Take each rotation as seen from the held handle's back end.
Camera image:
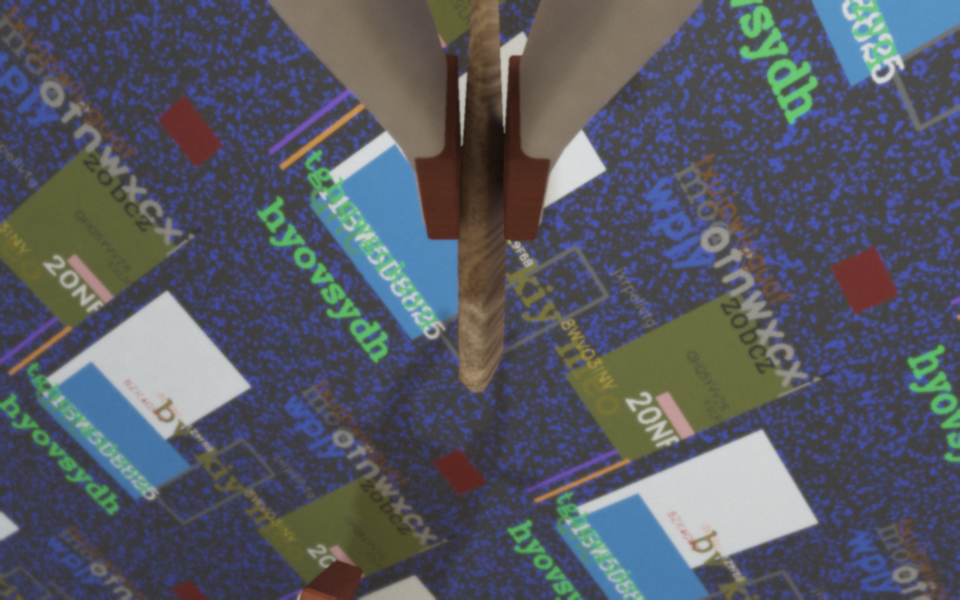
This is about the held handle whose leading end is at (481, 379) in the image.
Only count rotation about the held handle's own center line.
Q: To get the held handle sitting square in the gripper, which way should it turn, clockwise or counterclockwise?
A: Counterclockwise
